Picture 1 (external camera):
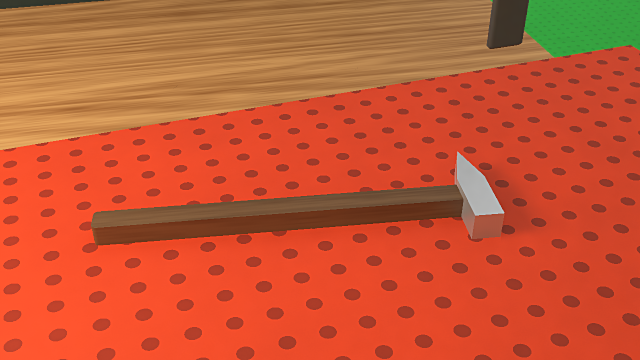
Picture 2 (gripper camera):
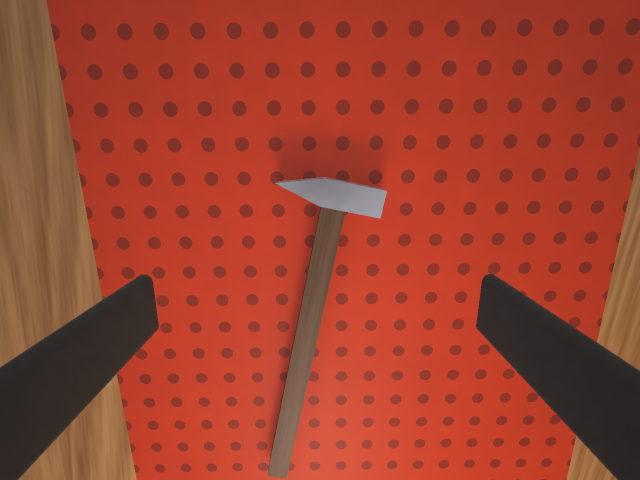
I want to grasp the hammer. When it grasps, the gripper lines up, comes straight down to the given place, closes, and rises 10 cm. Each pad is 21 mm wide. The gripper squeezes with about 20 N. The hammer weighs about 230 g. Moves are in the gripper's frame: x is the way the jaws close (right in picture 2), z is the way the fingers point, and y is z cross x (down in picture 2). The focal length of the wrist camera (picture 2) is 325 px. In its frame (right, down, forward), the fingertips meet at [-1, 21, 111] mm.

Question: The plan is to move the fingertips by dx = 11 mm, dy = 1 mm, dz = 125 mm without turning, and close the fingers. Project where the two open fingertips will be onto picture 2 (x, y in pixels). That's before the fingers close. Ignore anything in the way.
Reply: [256, 228] and [409, 228]

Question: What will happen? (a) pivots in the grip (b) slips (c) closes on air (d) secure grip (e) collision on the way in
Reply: c
